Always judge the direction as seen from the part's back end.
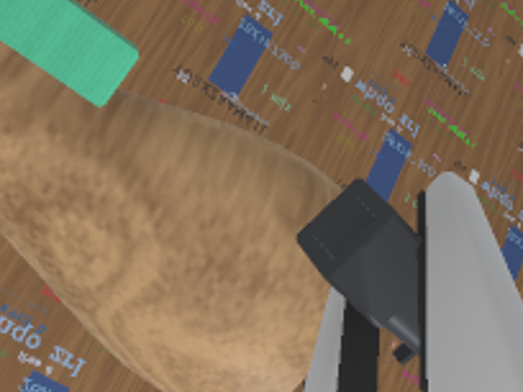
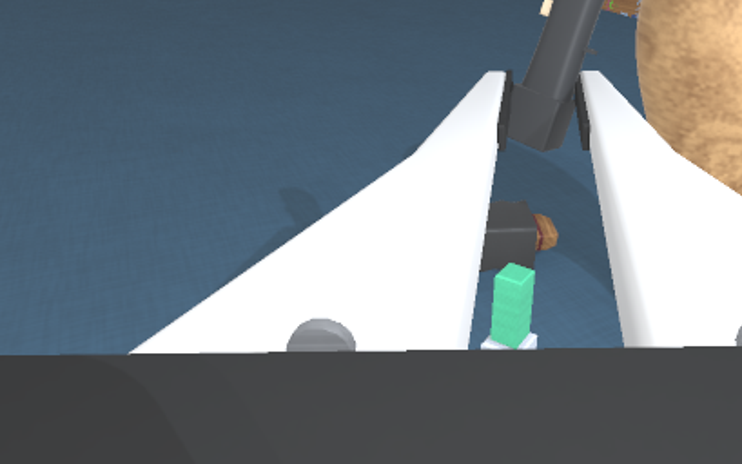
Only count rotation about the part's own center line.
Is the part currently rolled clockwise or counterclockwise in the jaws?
clockwise
